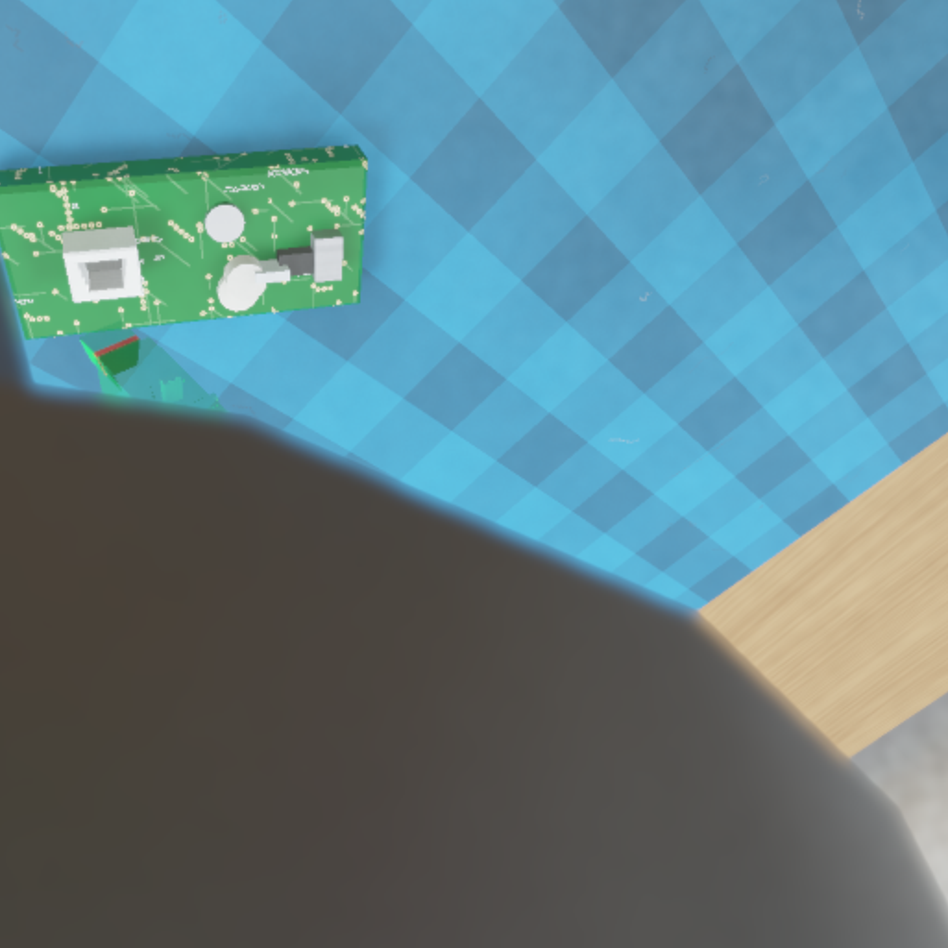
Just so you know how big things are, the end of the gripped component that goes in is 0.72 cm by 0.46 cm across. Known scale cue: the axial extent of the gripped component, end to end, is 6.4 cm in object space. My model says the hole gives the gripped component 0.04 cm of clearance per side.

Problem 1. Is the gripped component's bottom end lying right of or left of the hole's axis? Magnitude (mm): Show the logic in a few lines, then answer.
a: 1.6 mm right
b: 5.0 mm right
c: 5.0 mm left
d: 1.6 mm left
Tip at (101, 340), hole at (104, 276)
Gap along the axis ≈ 21.1 mm
Pushed straight in, it lands at (94, 274)
Its miss has a component of 9.7 px left
Scale that way ≈ 6.01 px/mm
Offset = 9.7 / 6.01 = 1.6 mm
So: d
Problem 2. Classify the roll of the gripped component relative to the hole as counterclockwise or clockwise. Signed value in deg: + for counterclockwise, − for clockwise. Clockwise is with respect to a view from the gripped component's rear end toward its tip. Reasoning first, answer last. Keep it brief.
Across its tip, its midline runs from (81, 348) to (121, 331)
Matched to the hole, that would run from (81, 348) to (121, 332)
So it's rolled about 1° counterclockwise
So: 1
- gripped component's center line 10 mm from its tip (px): (135, 374)
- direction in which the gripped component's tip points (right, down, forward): [-0.63, -0.61, 0.47]
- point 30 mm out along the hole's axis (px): (116, 374)
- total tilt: 26 degrees
